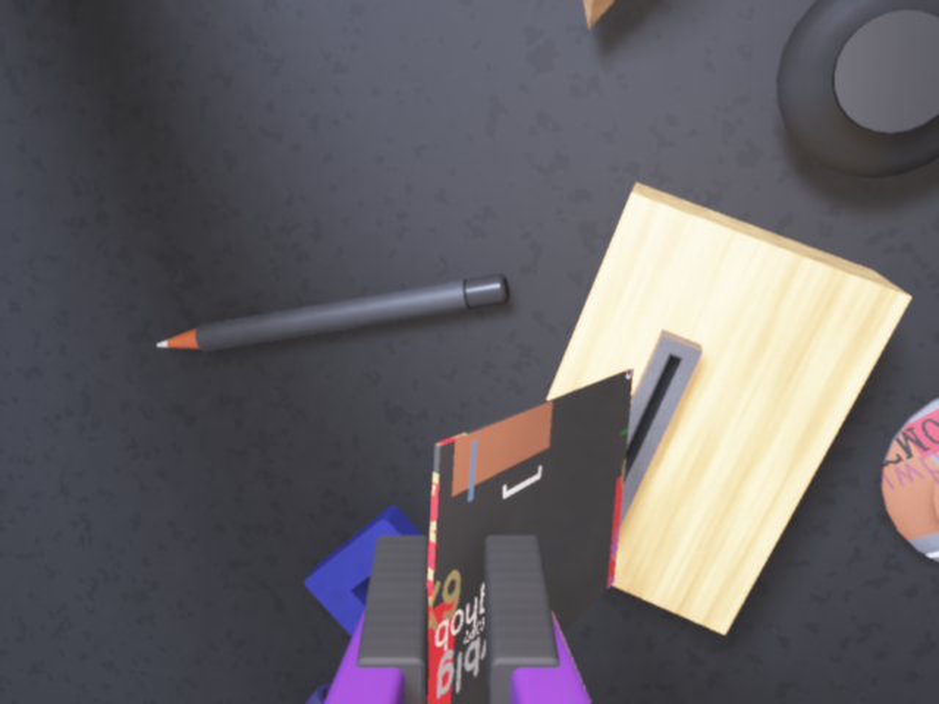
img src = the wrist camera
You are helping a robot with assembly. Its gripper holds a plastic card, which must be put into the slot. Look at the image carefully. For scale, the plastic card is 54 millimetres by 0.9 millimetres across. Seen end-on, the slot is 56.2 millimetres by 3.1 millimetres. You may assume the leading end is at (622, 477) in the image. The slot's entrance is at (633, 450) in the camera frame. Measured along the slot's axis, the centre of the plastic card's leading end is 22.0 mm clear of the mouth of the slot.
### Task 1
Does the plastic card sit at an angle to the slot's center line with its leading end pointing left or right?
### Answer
Right
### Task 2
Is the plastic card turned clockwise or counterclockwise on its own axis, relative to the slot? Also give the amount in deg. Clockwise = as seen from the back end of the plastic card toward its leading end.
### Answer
Counterclockwise, 18.6°
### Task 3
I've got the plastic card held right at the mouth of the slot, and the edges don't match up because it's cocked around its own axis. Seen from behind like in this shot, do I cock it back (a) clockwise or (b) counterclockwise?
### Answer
a
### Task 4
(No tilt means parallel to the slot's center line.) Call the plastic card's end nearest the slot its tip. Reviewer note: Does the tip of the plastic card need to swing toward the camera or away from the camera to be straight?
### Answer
The tip needs to swing 6.6° toward the camera.
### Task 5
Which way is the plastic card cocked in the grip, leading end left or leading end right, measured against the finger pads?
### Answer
Right
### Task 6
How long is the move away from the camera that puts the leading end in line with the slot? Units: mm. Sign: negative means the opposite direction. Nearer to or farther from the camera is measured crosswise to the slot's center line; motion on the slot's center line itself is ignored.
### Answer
1.7
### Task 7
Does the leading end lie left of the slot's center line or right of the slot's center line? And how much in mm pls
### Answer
Left, 2.1 mm
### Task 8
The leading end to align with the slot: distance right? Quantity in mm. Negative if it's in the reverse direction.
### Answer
2.1
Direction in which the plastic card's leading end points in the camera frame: [0.52, -0.11, 0.85]
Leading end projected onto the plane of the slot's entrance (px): (626, 443)
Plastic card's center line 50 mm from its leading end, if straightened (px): (610, 587)
